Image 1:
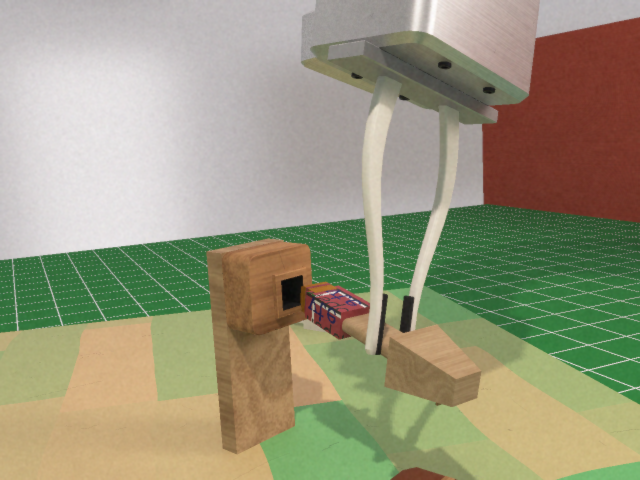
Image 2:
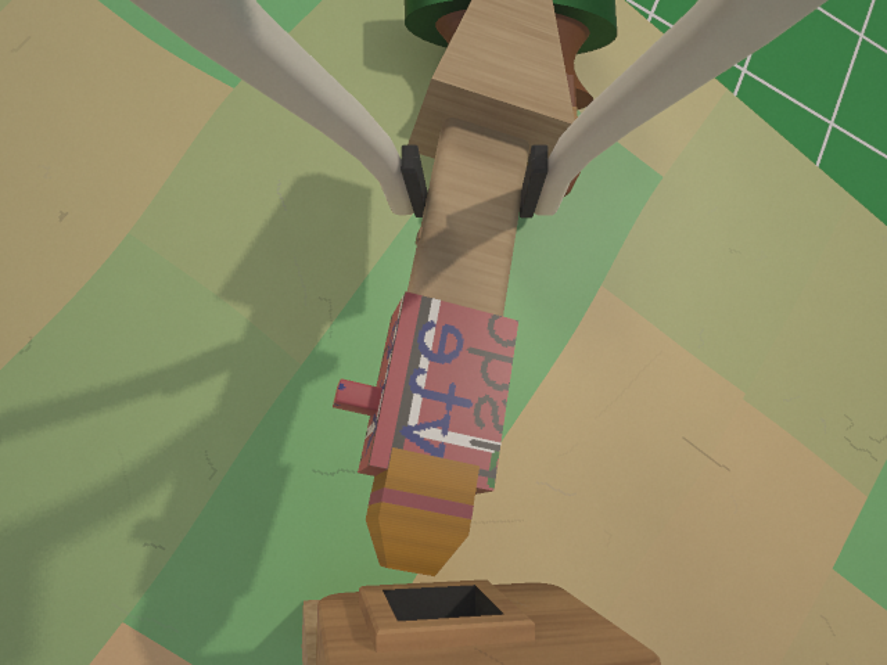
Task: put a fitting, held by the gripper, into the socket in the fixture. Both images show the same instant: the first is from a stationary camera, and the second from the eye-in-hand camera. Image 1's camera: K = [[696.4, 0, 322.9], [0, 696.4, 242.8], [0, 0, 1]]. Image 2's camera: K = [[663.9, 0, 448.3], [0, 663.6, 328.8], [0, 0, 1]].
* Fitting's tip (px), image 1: (306, 292)
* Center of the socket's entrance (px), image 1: (292, 292)
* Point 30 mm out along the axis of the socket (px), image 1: (340, 300)
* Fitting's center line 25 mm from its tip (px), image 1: (338, 311)
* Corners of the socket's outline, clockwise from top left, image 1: (280, 280), (302, 274), (304, 304), (282, 310)
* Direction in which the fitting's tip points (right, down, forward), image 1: [-0.58, -0.29, 0.76]
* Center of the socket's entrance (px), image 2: (440, 601)
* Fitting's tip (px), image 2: (406, 571)
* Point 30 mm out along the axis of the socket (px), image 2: (443, 388)
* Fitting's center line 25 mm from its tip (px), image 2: (437, 399)
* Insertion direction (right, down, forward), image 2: [-0.01, 0.99, -0.11]
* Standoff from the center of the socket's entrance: 4.3 mm
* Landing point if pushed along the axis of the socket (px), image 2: (406, 602)
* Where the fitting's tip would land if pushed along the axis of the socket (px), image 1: (300, 290)
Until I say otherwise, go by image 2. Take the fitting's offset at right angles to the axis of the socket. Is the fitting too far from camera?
No
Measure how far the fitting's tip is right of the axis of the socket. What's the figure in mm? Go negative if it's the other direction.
-4.8
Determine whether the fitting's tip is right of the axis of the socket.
No
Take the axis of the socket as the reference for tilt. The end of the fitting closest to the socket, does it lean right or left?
It leans left.
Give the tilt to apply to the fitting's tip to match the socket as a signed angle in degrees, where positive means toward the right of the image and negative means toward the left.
+9°
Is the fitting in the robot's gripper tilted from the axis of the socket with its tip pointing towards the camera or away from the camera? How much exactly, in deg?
13 degrees towards
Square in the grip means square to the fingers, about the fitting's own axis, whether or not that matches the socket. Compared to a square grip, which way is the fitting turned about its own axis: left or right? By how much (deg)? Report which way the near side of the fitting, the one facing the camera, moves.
17 degrees right
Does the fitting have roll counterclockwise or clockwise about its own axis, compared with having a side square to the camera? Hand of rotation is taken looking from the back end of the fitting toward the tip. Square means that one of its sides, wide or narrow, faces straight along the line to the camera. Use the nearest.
Counterclockwise
